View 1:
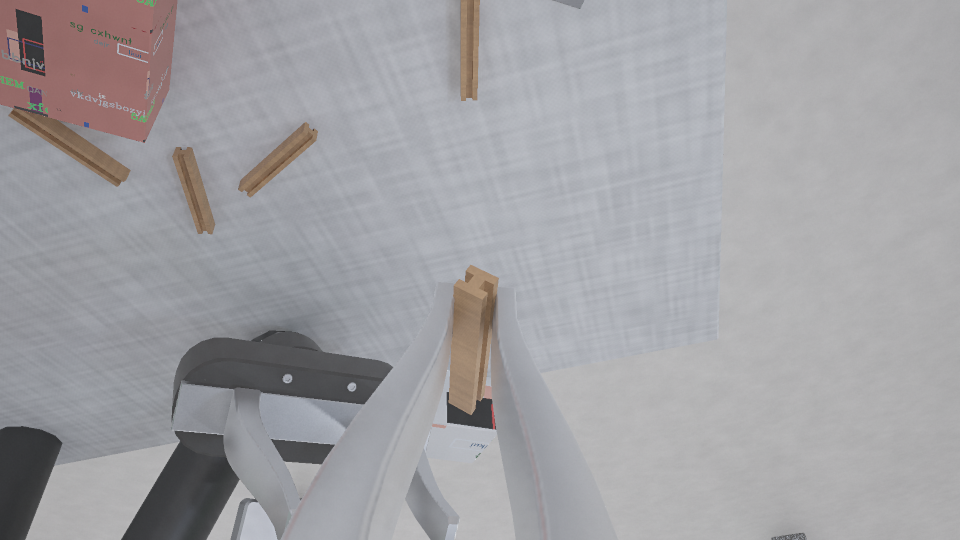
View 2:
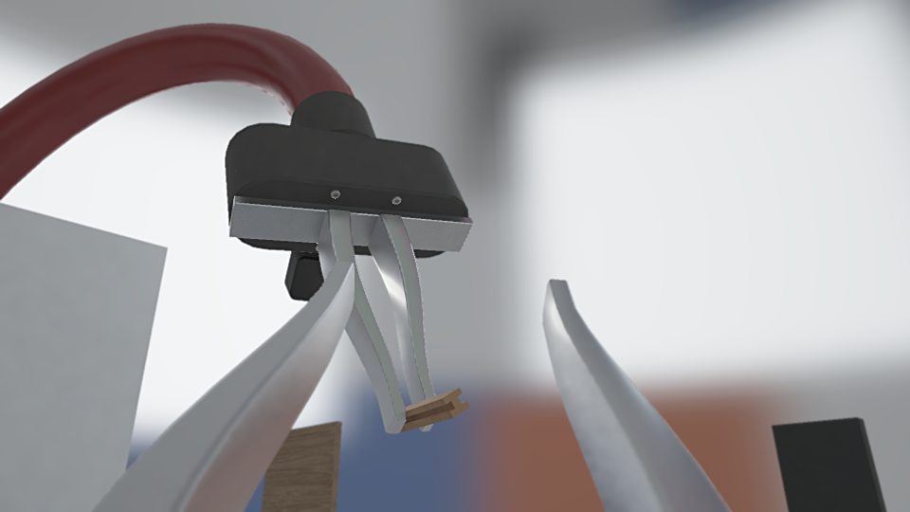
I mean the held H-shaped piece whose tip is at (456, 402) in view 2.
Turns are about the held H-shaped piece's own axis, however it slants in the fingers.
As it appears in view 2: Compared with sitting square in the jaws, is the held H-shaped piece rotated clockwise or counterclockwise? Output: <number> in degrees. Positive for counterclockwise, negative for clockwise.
26.7
